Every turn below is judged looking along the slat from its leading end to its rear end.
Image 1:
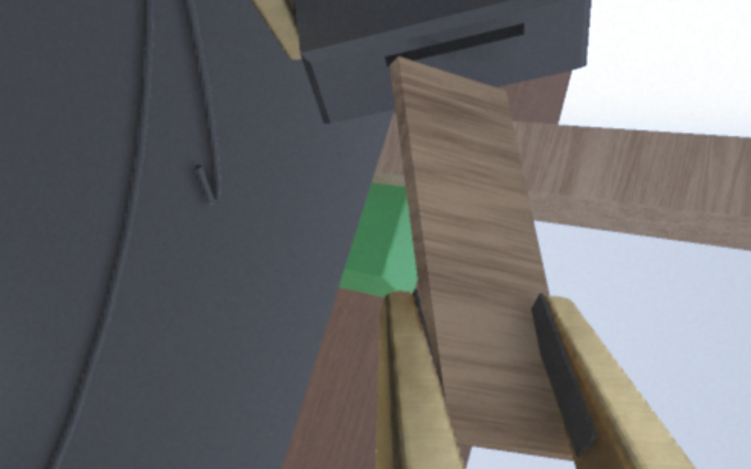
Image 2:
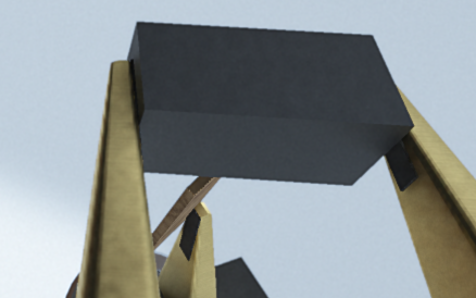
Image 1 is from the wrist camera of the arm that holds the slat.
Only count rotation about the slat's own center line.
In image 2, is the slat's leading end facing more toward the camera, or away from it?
toward
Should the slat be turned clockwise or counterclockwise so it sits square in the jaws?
clockwise
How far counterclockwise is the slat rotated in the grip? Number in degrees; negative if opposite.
+22
